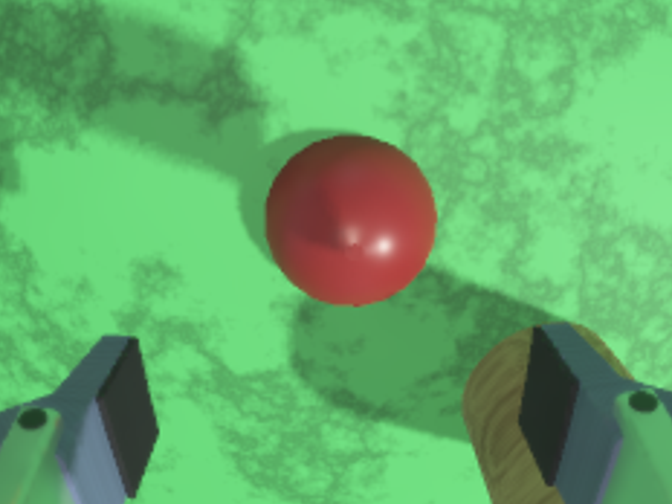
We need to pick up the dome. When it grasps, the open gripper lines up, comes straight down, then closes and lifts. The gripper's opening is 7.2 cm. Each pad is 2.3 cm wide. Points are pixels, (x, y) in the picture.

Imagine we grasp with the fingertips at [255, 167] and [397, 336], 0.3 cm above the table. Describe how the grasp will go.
It's held firmly, and lifts cleanly.
